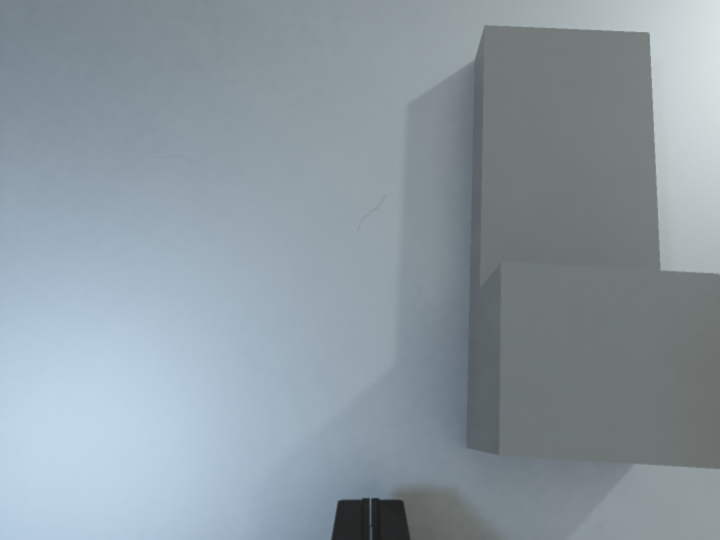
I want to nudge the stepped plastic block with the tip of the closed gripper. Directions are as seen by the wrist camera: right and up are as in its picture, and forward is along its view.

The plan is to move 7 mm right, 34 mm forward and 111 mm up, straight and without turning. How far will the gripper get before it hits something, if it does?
All the way
